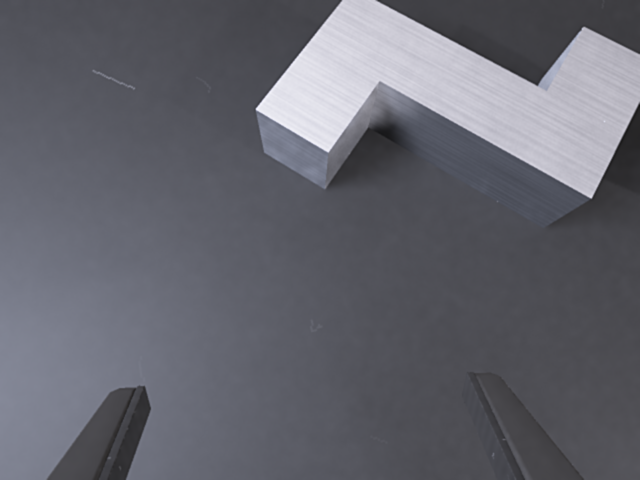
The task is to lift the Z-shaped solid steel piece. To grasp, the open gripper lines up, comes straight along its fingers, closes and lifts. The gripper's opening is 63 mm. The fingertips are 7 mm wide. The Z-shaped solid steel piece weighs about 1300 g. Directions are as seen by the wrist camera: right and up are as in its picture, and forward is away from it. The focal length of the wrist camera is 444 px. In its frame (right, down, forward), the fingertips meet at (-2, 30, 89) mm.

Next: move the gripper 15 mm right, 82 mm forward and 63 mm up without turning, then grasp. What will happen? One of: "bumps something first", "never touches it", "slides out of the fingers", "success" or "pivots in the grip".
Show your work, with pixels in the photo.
Open fingertips: (271, 156) and (434, 152)
Their height above the table: 11 mm
Way in: a finger hits the Z-shaped solid steel piece at (455, 149).
Answer: bumps something first
